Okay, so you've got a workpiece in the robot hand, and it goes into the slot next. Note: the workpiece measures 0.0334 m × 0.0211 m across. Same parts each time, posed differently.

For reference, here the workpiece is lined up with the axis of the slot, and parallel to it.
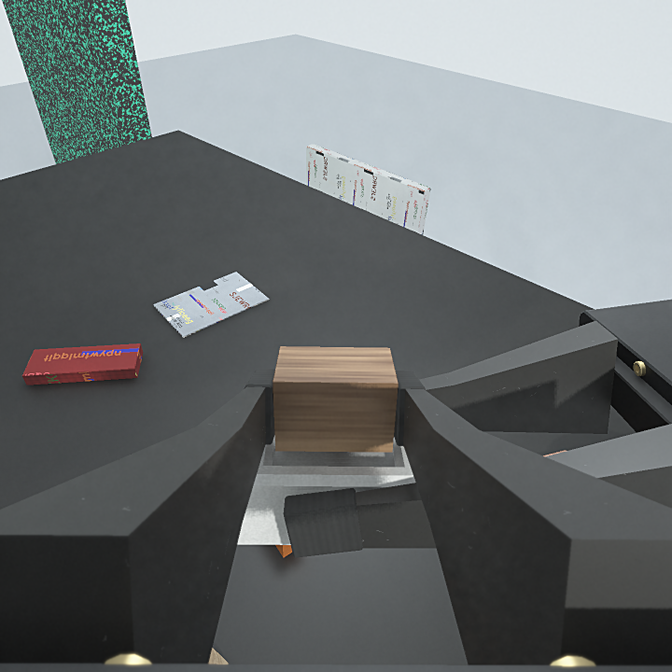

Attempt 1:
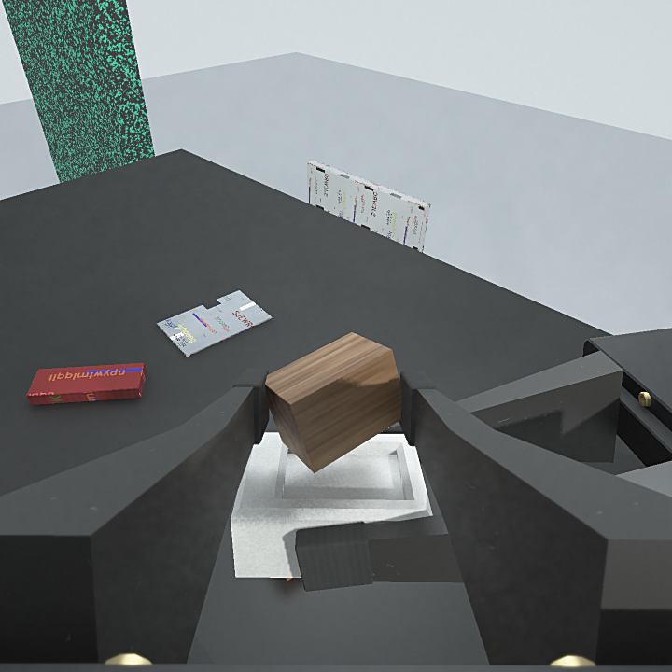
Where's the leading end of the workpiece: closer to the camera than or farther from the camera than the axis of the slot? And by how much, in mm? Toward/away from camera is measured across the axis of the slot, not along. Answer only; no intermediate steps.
2.6 mm farther
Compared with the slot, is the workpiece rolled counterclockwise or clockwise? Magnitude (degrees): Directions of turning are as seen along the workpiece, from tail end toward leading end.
31 degrees counterclockwise
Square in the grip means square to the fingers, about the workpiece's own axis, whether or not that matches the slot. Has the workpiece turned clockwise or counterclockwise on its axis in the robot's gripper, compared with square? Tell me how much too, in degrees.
31 degrees counterclockwise
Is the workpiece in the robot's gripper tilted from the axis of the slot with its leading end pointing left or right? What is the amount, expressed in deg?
16 degrees right
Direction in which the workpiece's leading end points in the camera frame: [0.26, 0.88, 0.40]

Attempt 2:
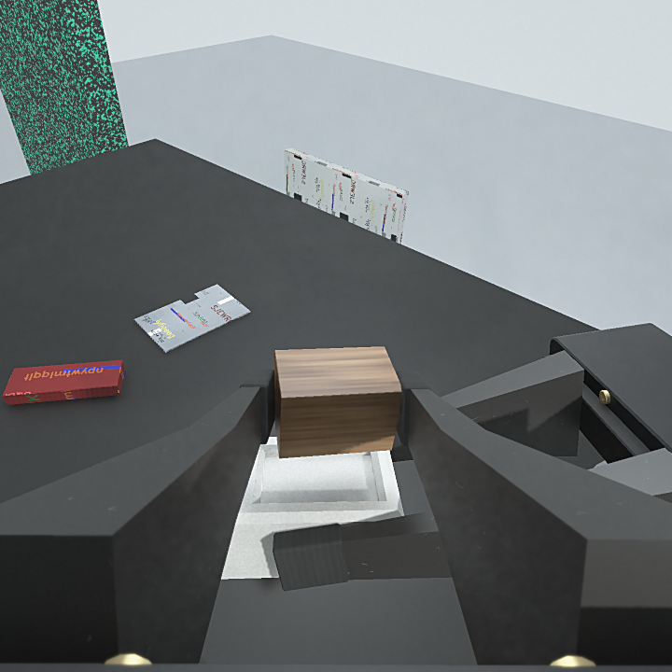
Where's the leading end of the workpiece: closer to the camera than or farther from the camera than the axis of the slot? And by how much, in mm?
0.2 mm farther
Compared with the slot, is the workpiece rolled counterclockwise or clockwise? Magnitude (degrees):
8 degrees counterclockwise
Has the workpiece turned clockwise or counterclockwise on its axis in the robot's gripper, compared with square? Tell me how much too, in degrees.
10 degrees counterclockwise
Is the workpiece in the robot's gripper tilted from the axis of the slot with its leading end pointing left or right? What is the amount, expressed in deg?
4 degrees left
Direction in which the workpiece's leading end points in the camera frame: [-0.09, 0.82, 0.56]

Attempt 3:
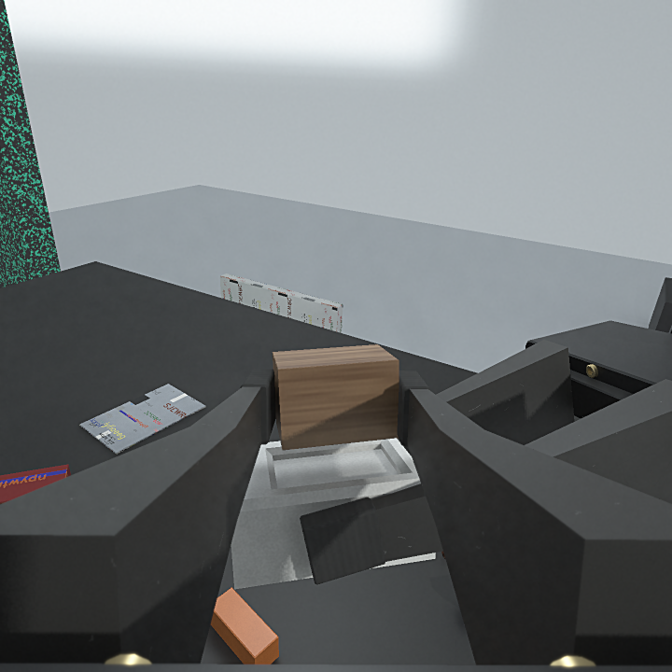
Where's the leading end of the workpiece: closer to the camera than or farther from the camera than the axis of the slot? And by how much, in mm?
0.1 mm closer
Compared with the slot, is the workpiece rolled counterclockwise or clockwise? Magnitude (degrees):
0 degrees
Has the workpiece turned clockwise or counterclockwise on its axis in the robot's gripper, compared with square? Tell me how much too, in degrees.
10 degrees counterclockwise
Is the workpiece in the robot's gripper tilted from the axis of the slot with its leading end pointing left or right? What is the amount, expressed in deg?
0 degrees
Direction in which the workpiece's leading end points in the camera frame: [0.03, 0.98, 0.20]

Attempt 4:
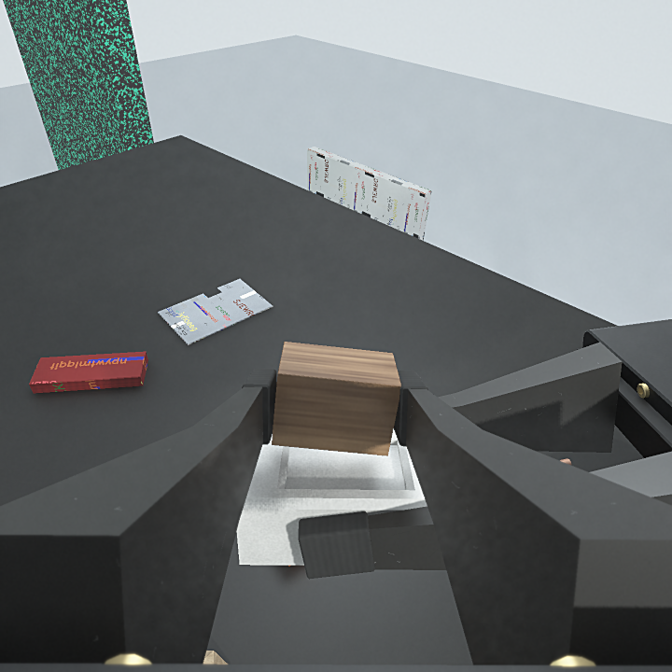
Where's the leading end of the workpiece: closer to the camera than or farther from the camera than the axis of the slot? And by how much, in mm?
0.7 mm closer
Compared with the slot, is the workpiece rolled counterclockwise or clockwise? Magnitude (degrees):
0 degrees
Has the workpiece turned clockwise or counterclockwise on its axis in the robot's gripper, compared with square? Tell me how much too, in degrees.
0 degrees
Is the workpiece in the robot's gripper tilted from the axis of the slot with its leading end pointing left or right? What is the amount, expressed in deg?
6 degrees left
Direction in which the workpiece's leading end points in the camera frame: [-0.12, 0.91, 0.39]

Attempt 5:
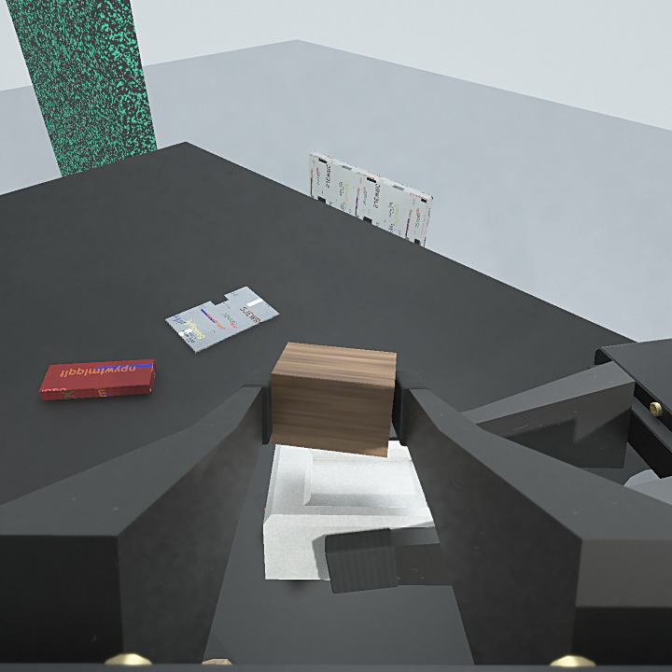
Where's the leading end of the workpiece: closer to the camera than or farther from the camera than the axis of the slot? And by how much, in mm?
2.5 mm closer
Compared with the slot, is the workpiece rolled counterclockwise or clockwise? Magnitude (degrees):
8 degrees clockwise
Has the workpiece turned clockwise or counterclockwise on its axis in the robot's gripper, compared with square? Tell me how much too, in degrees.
8 degrees clockwise
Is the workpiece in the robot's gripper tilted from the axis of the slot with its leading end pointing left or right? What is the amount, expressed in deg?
1 degree left
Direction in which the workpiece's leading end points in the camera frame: [-0.05, 0.92, 0.40]

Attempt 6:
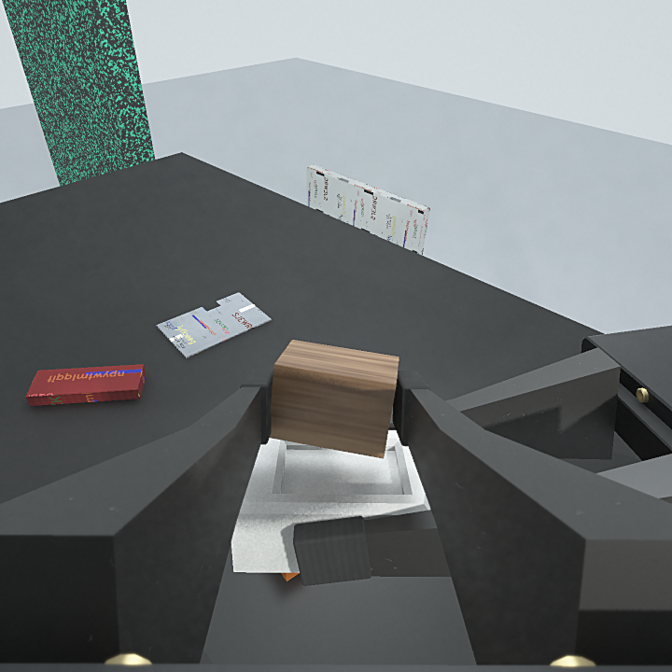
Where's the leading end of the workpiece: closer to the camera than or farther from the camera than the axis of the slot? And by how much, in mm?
0.8 mm farther
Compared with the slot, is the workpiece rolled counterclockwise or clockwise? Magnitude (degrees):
10 degrees clockwise
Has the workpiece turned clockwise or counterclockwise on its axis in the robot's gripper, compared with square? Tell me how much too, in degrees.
9 degrees clockwise
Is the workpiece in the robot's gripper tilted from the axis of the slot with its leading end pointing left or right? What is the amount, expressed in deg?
5 degrees left
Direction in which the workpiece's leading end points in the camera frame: [-0.11, 0.94, 0.33]

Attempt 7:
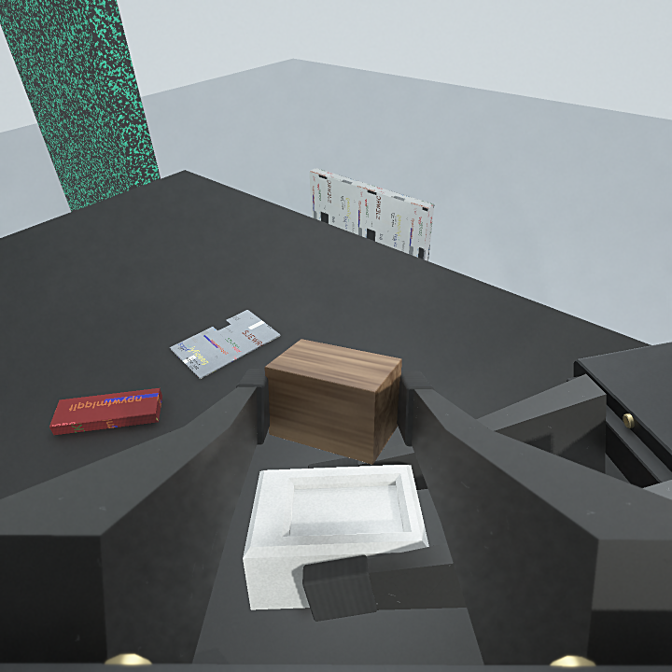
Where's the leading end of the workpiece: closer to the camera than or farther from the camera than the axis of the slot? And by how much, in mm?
2.5 mm closer
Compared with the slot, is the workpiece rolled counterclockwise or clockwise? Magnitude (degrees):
26 degrees clockwise
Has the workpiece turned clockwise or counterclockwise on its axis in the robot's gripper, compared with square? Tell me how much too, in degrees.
26 degrees clockwise
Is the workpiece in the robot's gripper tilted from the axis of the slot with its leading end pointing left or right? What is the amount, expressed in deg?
2 degrees left
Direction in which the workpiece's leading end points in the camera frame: [0.00, 0.91, 0.40]
